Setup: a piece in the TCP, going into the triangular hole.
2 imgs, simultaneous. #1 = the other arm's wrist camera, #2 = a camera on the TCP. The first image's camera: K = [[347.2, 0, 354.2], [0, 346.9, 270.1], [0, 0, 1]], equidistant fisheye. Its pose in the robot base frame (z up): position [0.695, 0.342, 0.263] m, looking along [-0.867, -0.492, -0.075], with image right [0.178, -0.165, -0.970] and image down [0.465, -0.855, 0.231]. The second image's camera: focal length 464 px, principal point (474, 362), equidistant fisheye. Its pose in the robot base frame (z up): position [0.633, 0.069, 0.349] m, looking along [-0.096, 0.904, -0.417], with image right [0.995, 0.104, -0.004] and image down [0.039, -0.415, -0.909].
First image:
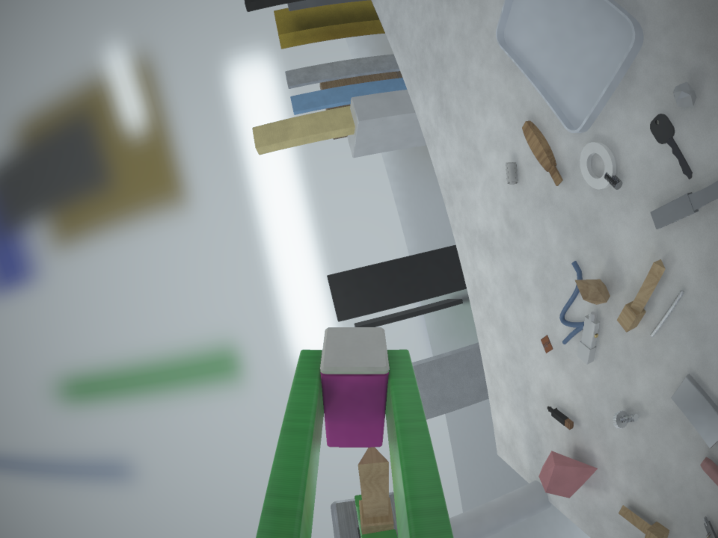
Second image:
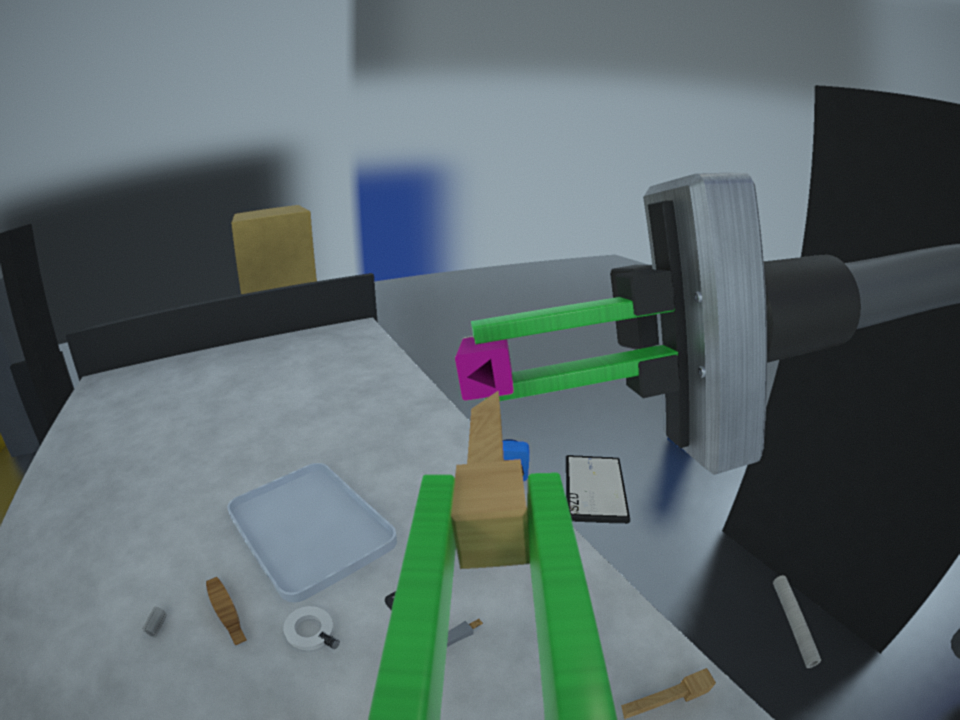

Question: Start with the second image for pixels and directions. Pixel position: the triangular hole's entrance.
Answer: (484, 374)

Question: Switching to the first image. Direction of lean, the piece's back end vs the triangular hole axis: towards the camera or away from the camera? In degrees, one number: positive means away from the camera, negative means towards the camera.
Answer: -1

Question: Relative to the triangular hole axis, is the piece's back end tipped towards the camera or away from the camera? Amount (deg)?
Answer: Towards, 1 degree

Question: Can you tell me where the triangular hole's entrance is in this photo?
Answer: (354, 424)

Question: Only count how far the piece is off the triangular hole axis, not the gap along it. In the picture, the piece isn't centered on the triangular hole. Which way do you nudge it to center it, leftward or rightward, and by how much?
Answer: Leftward, 7.1 mm

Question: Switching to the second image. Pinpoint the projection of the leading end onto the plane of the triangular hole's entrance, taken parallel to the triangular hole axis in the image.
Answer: (491, 390)

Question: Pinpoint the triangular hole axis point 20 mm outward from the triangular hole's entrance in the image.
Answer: (482, 390)

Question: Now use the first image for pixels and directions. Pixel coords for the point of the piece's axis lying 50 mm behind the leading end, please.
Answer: (375, 509)

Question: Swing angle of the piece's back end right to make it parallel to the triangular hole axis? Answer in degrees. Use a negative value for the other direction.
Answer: -4

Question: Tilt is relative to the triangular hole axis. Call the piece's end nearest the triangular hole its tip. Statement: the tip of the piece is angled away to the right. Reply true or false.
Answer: false

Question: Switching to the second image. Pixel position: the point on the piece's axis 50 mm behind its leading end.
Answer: (491, 481)

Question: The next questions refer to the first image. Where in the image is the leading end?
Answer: (372, 456)

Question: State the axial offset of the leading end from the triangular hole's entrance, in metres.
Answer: 0.0190 m

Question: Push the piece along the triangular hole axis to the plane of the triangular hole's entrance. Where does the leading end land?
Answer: (374, 427)

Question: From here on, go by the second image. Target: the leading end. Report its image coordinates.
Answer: (490, 407)

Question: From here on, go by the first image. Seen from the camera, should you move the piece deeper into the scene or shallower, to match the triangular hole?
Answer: Deeper

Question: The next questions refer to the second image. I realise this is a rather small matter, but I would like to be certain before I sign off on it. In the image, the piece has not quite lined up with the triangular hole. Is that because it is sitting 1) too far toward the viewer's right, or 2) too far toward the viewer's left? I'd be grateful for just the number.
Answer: 1
